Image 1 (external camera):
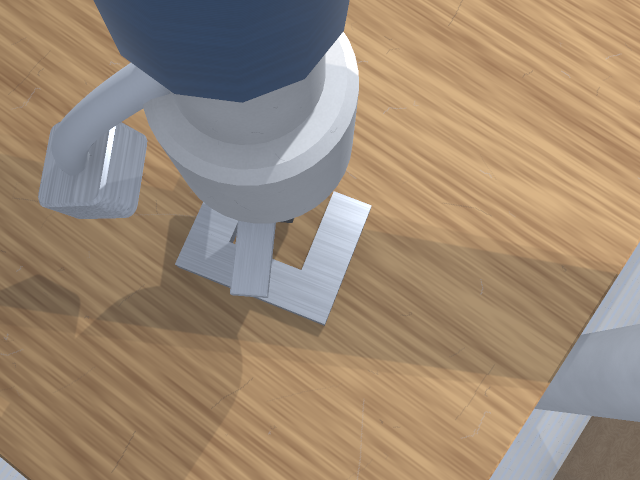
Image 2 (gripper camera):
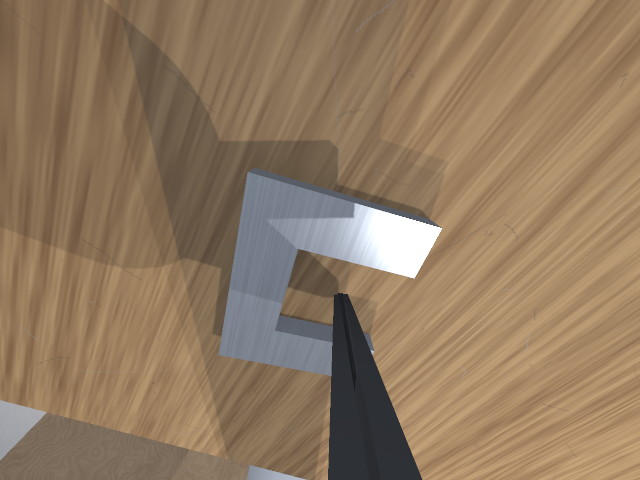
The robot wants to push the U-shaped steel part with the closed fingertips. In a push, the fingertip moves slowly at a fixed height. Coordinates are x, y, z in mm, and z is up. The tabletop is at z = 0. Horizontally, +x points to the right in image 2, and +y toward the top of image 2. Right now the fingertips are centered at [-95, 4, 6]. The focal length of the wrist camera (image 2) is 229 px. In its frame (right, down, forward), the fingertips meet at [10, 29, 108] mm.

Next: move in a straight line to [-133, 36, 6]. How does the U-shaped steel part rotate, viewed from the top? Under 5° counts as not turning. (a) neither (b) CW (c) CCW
c
